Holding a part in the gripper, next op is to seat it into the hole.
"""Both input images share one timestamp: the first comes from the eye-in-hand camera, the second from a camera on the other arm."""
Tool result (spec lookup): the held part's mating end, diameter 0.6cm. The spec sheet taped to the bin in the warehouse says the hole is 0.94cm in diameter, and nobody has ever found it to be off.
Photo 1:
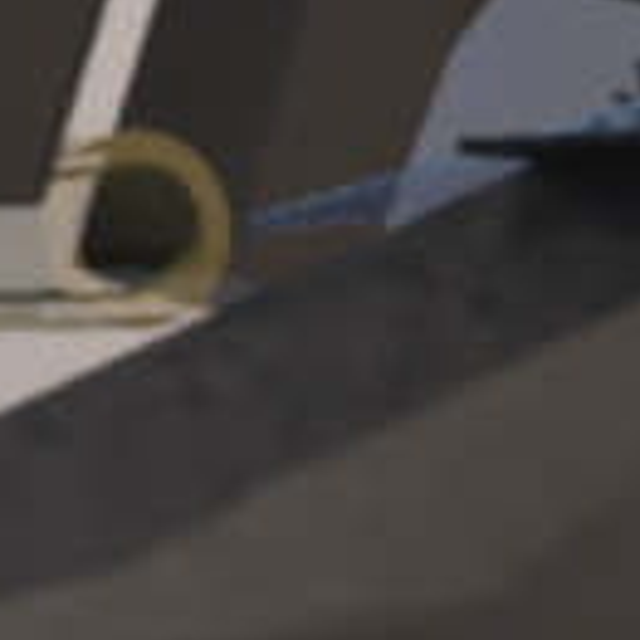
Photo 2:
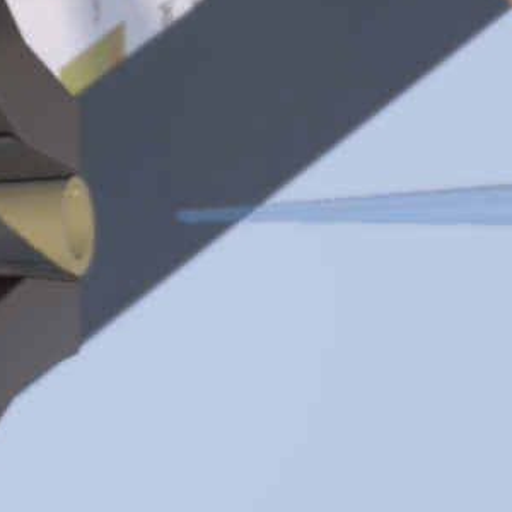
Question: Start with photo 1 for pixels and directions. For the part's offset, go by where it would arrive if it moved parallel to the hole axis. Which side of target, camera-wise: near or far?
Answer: Far.
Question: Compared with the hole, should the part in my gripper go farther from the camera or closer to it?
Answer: It should go closer to the camera.
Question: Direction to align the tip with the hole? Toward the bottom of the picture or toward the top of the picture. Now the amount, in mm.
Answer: up, 0.3 mm
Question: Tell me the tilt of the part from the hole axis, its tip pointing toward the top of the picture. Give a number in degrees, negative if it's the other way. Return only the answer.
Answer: -3.8
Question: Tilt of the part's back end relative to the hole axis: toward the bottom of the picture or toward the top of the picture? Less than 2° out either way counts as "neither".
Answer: up
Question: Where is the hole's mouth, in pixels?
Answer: (139, 229)
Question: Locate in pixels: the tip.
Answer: (256, 224)
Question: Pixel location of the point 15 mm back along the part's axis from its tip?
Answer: (388, 197)
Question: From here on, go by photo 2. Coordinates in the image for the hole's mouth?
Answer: (78, 226)
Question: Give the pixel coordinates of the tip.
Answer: (178, 215)
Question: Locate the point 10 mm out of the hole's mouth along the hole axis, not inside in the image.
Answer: (151, 222)
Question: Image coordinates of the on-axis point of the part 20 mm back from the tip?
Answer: (341, 210)
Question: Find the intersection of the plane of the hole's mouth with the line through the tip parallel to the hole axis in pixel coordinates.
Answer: (78, 220)
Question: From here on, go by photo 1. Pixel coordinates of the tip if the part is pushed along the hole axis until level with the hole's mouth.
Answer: (150, 233)
